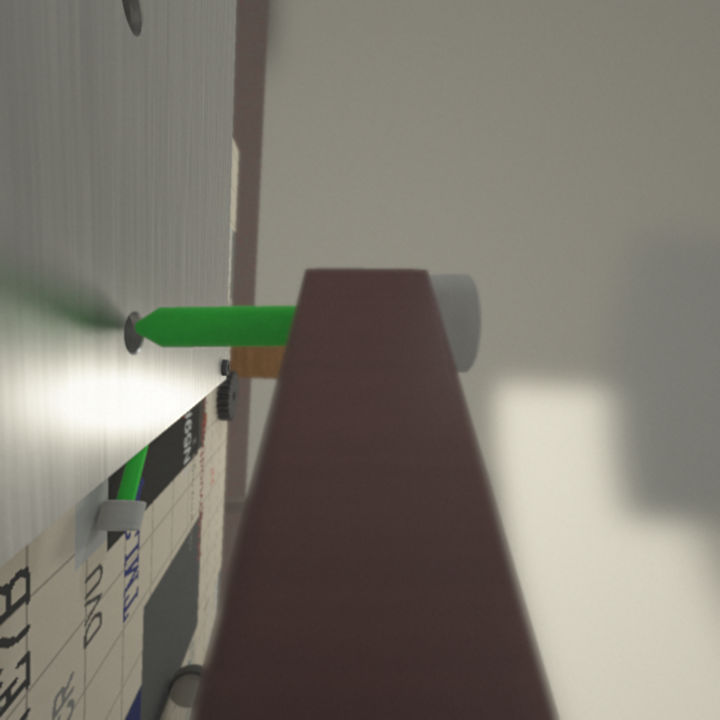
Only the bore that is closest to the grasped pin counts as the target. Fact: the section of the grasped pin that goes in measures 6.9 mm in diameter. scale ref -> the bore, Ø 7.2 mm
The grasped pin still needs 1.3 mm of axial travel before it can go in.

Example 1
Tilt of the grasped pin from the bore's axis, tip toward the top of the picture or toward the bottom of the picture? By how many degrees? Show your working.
Tip at (139, 327)
50 mm back along its center line: (432, 324)
If it were straight, that would be at (422, 346)
The difference has a component of 21.1 px toward the top of the picture
At about 5.59 px/mm, that's 21.1 / 5.59 = 3.8 mm
Its tail end leans asin(3.8 / 50) = 4° that way, so its tip points toward the bottom of the picture
Final answer: down, 4°
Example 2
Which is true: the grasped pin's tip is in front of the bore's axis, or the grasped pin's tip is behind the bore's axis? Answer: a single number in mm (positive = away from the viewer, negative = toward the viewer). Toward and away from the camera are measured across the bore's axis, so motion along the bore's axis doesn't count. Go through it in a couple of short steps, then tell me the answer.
Tip at (139, 327), bore at (134, 333)
Gap along the axis ≈ 1.3 mm
Pushed straight in, it lands at (131, 327)
Its miss has a component of 4.1 px toward the viewer
Scale that way ≈ 2.76 px/mm
Offset = 4.1 / 2.76 = 1.5 mm
Final answer: -1.5
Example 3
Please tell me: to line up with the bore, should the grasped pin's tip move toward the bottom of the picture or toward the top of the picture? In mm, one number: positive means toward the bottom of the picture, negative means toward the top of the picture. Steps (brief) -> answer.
Tip at (139, 327), bore at (134, 333)
Gap along the axis ≈ 1.3 mm
Pushed straight in, it lands at (131, 327)
Its miss has a component of 5.8 px toward the top of the picture
Scale that way ≈ 5.82 px/mm
Offset = 5.8 / 5.82 = 1.0 mm
Final answer: 1.0
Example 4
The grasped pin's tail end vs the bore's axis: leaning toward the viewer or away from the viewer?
toward
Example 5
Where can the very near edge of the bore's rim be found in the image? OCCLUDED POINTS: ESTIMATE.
(124, 332)
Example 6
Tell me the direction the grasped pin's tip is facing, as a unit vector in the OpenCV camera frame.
[-1.00, 0.01, 0.00]
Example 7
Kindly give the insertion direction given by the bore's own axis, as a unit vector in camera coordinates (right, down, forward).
[-0.99, -0.06, -0.13]
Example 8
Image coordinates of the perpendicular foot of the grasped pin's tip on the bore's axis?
(142, 333)
